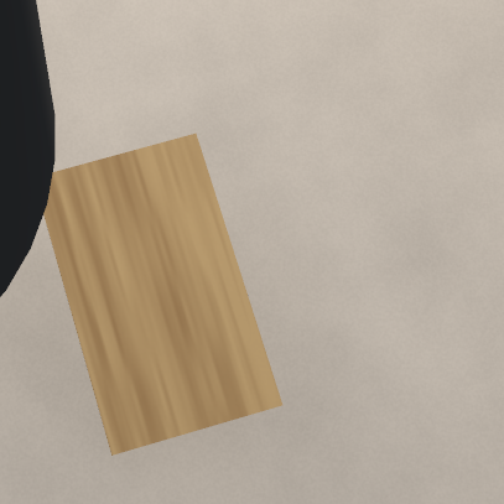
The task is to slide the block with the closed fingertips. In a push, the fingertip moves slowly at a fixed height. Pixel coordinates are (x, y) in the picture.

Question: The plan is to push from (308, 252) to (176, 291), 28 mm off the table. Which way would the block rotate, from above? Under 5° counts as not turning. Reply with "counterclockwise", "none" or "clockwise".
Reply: none
